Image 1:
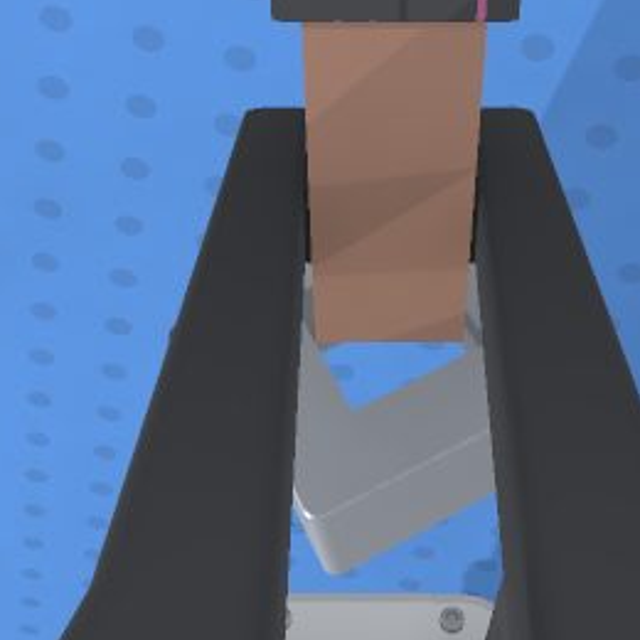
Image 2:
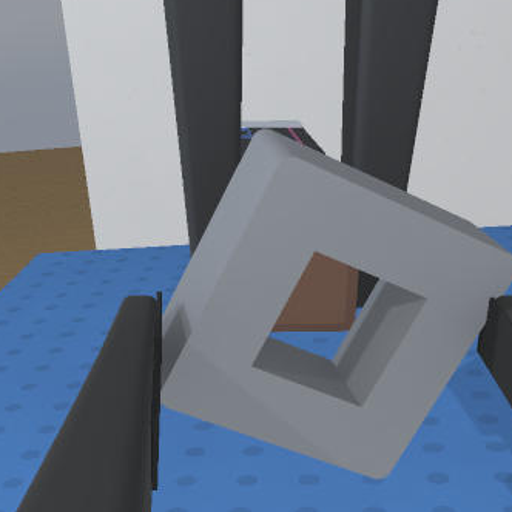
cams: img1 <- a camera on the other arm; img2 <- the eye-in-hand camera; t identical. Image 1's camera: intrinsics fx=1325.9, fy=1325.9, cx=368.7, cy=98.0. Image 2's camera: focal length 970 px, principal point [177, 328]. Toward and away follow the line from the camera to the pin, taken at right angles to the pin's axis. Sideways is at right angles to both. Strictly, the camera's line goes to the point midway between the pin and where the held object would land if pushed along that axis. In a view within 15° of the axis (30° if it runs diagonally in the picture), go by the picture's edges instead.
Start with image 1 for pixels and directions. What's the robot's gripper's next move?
Swing the held collar's back end 7 degrees left and 5 degrees towards the camera, pivoting on its leading end. Turn it 26 degrees counterclockwise, as seen from its back end. Then slide it straight on.

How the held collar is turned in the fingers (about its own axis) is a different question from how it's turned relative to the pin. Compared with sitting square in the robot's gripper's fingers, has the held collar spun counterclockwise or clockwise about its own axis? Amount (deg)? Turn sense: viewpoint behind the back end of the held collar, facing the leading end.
clockwise, 26 degrees
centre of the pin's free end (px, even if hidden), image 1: [388, 297]
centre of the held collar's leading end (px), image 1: [388, 318]
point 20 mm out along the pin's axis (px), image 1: [386, 404]
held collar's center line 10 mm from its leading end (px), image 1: [398, 365]
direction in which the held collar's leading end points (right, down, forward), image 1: [-0.13, -0.68, -0.72]
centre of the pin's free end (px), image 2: [306, 286]
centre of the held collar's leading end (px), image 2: [310, 290]
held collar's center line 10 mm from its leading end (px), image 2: [331, 320]
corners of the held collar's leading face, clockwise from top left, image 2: [258, 123], [479, 225], [353, 431], [141, 355]
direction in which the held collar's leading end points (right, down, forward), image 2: [-0.16, -0.43, 0.89]
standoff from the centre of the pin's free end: 3.2 mm
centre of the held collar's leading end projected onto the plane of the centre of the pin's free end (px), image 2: [306, 283]
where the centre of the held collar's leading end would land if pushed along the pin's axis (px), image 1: [388, 299]

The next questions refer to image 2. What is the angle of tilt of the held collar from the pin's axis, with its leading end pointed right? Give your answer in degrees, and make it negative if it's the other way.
-5

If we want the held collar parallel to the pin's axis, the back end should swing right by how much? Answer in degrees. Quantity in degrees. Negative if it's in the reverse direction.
-5
